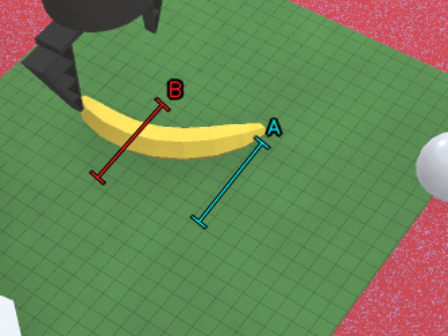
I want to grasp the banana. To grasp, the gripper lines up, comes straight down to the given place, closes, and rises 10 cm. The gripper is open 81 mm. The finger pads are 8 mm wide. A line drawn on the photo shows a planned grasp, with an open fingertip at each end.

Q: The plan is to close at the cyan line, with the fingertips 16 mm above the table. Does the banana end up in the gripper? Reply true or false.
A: false
